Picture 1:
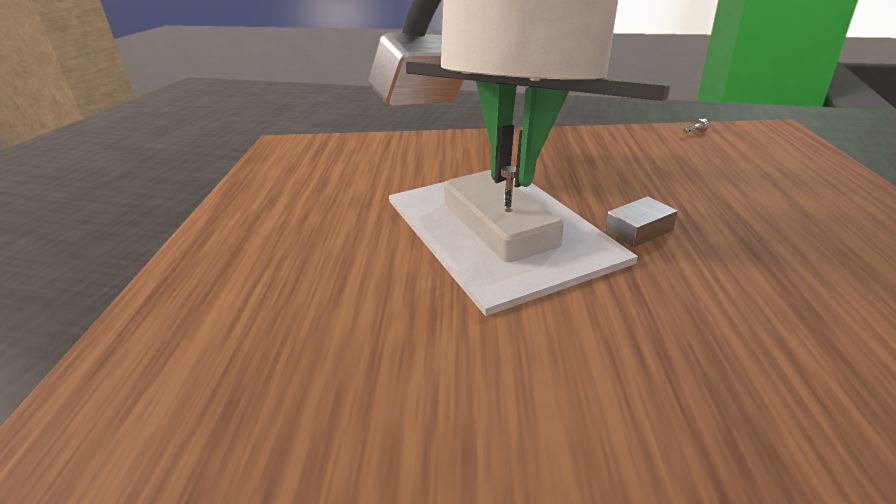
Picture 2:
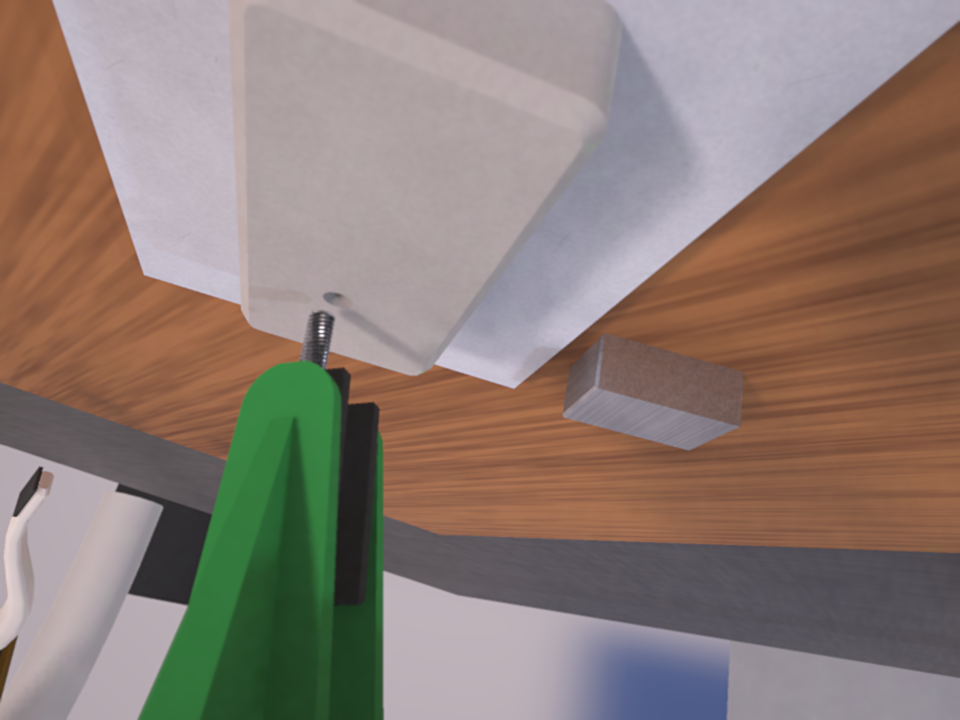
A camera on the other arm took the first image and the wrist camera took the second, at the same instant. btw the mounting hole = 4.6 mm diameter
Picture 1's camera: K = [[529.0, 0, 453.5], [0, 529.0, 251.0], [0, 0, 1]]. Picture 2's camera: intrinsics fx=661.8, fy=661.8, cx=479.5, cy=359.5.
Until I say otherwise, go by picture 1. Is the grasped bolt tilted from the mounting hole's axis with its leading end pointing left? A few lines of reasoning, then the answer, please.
Leading end at [507, 206]
20 mm back along its center line: [510, 169]
If it were straight, that would be at [508, 170]
The difference has a component of 2.3 px right
At about 2.04 px/mm, that's 2.3 / 2.04 = 1.1 mm
Its rear end leans asin(1.1 / 20) = 3° that way, so its leading end points left
Answer: Yes
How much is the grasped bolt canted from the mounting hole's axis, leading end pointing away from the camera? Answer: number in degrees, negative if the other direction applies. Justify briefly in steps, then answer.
If it were straight, the grasped bolt would be seen about 62° from end-on
It's seen about 68° from end-on
Its rear end leans 68 - 62 = 6° away from the camera, so its leading end points toward the camera
Answer: -6
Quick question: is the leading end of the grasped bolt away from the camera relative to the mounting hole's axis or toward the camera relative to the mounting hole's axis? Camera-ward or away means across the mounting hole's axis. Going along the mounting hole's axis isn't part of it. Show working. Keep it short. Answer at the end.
Picture 1: leading end at [507, 206], mounting hole at [509, 210]
Picture 2: leading end at [322, 315], mounting hole at [337, 300]
Let g be the gap along the axis, d the offset away from picture 1's camera, and s the offset to the right in picture 1
s ≈ -0.8 mm
In picture 1 it looks 1.7 mm out along the axis: 0.88 g + 0.48 d = 1.7
In picture 2 it looks 2.9 mm out along the axis: 0.91 g - 0.37 d + 0.21 s = 2.9
Solving: g = 2.8 mm, d = -1.5 mm
Answer: Toward
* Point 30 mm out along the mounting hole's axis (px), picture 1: [510, 155]
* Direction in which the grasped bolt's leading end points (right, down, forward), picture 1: [-0.03, 0.89, 0.45]
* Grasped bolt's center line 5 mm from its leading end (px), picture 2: [316, 345]
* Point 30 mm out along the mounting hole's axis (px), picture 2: [274, 497]
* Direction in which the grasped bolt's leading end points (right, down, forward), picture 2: [0.07, -0.90, 0.43]
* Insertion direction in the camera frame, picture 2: [0.19, -0.90, 0.40]
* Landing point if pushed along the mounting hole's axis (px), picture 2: [327, 299]
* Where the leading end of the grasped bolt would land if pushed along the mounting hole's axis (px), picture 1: [507, 211]
